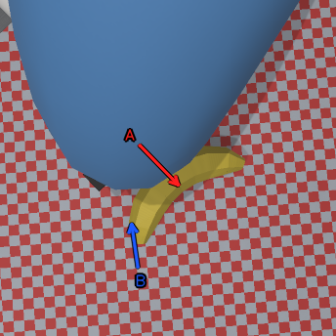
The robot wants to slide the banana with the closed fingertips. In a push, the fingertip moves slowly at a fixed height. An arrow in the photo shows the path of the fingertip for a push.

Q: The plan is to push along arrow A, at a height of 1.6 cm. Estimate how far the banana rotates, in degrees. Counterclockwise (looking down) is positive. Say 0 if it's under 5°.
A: 0
